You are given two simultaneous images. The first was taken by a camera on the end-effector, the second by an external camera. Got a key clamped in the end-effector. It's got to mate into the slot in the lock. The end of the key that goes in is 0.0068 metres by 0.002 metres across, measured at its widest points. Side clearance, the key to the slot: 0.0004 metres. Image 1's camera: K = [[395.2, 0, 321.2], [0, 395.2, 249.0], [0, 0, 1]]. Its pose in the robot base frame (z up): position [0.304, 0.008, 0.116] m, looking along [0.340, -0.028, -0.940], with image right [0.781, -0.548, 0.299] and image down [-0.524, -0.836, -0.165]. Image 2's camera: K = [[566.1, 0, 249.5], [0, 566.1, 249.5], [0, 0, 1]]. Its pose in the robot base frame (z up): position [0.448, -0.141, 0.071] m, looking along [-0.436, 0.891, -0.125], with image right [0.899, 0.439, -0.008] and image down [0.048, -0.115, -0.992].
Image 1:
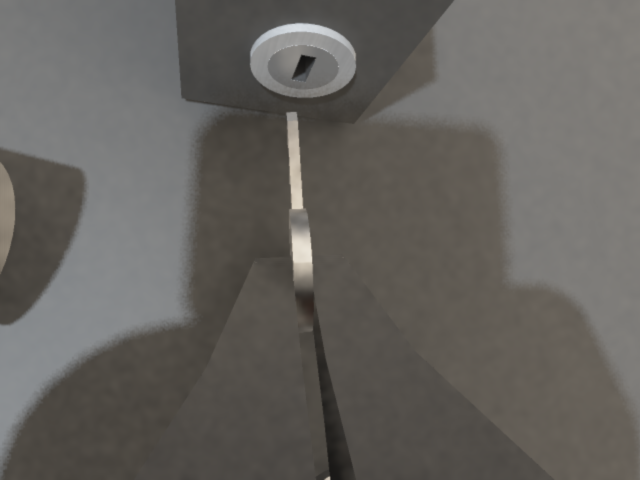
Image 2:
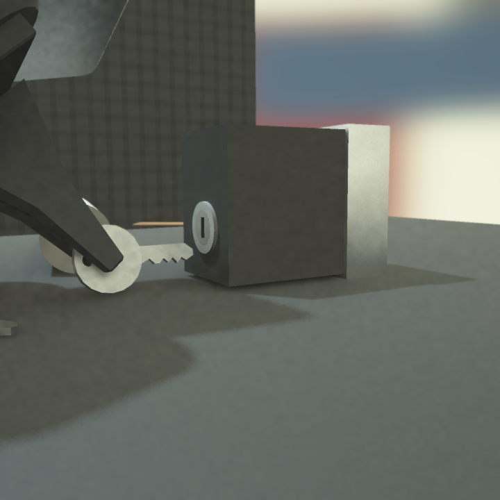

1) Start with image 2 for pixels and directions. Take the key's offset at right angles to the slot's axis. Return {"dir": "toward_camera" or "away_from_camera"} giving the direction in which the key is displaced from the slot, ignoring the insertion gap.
{"dir": "away_from_camera"}
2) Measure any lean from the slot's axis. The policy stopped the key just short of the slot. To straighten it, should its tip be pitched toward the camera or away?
Its tip should be pitched toward the camera.
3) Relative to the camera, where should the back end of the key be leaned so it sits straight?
Away from the camera
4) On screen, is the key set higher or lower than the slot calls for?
lower
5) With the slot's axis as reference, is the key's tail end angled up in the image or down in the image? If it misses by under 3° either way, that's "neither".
neither
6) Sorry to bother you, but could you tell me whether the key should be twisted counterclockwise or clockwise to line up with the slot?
Clockwise
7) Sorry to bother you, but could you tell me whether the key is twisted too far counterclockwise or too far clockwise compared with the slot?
Counterclockwise
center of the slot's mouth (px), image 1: (303, 68)
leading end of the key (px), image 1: (291, 114)
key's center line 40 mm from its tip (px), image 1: (302, 319)
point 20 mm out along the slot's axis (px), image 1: (303, 174)
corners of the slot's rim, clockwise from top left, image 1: (301, 54), (316, 57), (305, 82), (291, 79)
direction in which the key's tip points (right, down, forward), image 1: [-0.06, -0.99, 0.15]
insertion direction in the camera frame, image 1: [-0.01, -0.99, 0.17]
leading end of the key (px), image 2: (191, 252)
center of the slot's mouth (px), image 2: (202, 227)
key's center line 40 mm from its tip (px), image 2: (80, 261)
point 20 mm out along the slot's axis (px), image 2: (149, 230)
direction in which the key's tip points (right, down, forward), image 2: [0.84, -0.07, 0.54]
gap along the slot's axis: 4.4 mm
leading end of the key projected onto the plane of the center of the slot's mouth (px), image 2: (202, 251)
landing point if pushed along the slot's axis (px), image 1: (291, 94)
